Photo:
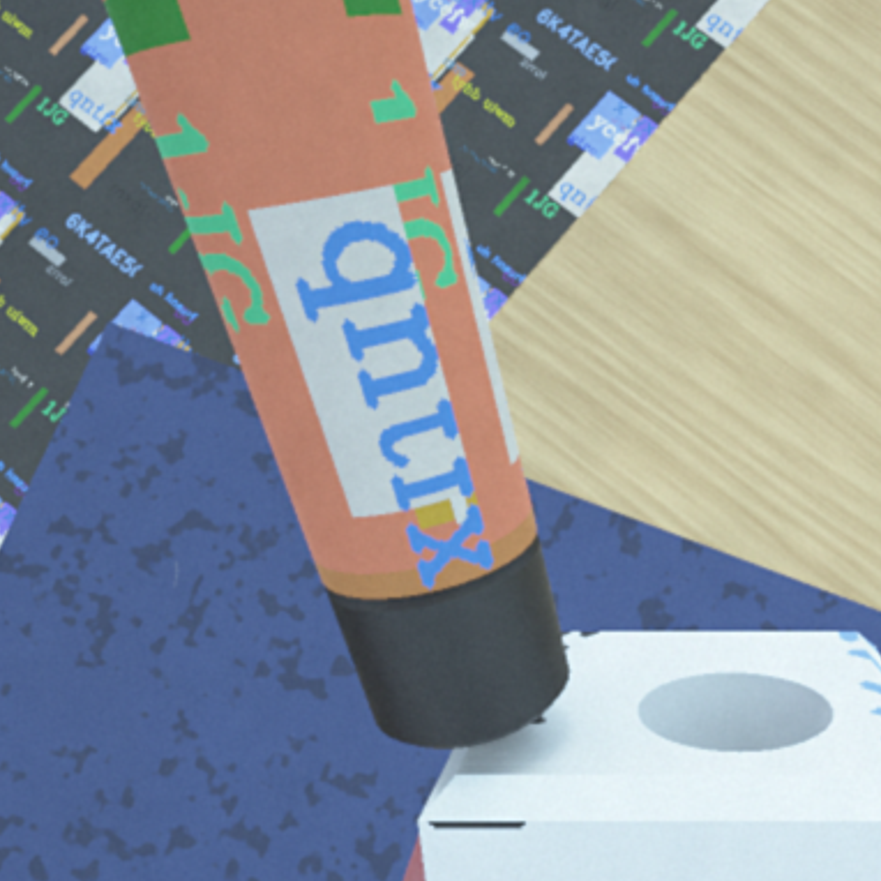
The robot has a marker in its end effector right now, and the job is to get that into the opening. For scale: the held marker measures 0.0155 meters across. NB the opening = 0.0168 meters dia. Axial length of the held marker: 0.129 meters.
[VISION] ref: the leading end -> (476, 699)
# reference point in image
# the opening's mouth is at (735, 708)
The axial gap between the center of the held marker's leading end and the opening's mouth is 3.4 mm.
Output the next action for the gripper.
Tilt the marker's back end 9° right and 8° to the far side, pivoting on its leading end. Move the marker 21 mm right and 4 mm to the far side. Then push it straight in.
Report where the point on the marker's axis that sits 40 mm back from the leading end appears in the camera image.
(295, 106)
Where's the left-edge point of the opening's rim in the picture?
(637, 712)
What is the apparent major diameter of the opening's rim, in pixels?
196 px
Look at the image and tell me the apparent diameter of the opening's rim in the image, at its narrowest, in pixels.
80 px
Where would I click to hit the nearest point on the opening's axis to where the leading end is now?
(736, 671)
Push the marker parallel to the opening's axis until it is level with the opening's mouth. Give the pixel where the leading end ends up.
(479, 738)
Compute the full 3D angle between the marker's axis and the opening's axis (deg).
12°
